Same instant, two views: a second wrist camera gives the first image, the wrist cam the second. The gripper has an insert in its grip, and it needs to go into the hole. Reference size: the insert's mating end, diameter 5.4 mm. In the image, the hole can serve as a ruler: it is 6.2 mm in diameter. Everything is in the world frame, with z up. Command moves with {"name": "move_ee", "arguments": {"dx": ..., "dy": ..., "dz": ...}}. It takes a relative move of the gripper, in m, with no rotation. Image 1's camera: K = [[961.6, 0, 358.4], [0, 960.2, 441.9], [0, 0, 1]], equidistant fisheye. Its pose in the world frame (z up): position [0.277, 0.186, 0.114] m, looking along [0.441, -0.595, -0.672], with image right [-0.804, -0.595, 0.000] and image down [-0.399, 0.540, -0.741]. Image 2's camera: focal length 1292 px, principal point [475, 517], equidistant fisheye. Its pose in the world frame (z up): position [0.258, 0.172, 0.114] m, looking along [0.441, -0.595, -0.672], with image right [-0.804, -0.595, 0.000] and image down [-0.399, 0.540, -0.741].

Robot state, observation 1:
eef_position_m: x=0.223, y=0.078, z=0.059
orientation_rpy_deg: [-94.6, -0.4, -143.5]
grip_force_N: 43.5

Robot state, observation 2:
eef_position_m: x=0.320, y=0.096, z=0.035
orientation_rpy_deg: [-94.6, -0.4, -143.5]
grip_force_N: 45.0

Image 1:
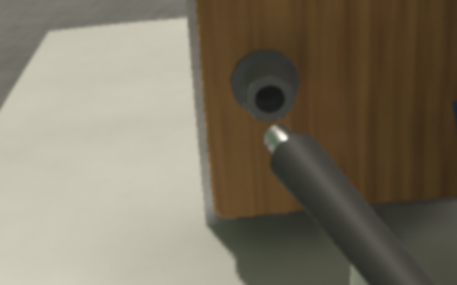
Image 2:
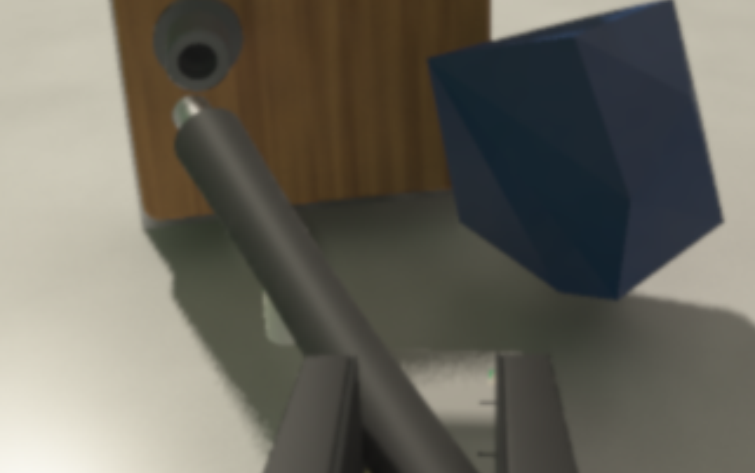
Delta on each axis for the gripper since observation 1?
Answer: x=0.097, y=0.018, z=-0.024
